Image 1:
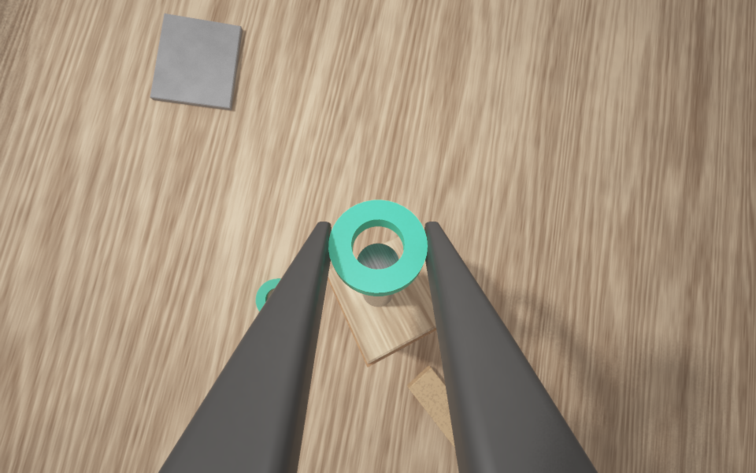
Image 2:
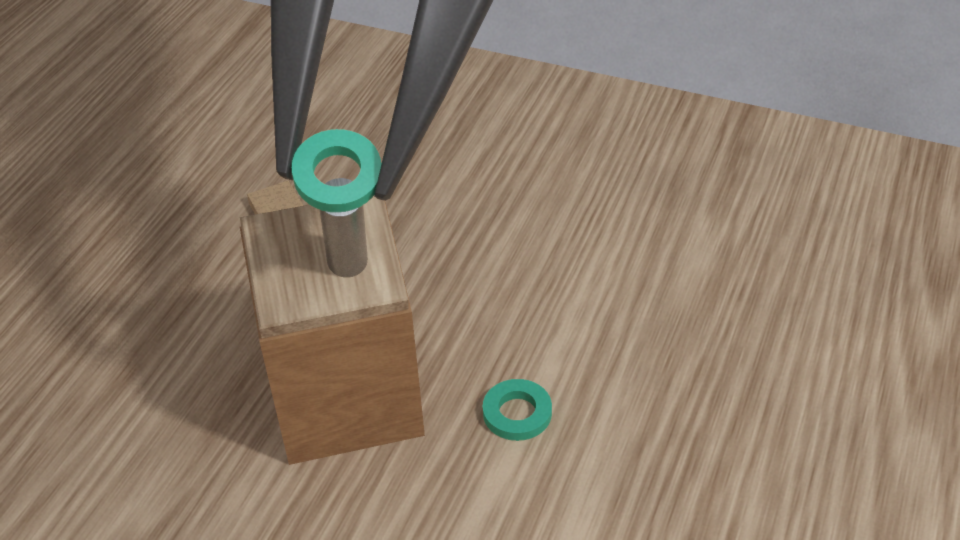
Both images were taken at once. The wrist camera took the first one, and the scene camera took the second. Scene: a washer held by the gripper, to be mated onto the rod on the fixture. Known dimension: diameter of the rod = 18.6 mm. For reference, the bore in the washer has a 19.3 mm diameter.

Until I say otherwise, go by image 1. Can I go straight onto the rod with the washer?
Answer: Yes. It's lined up and straight, so slide it straight on.
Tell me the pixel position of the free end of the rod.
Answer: x=378, y=263
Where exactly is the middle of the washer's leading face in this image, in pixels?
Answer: x=378, y=249
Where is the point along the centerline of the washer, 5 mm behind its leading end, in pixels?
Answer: x=377, y=245
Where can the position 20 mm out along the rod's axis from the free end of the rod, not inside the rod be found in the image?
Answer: x=378, y=247
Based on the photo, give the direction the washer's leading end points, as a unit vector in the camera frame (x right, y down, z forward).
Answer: [0.01, 0.37, 0.93]
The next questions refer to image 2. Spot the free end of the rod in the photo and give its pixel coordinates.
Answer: x=340, y=196
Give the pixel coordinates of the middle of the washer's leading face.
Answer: x=337, y=175
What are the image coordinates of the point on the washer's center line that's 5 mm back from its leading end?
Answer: x=336, y=168
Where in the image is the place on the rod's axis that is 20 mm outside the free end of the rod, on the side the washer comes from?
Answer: x=337, y=170
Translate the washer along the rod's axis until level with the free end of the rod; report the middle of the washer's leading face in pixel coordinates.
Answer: x=340, y=197
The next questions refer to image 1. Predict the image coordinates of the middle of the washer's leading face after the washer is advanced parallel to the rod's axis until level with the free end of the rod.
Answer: x=378, y=263
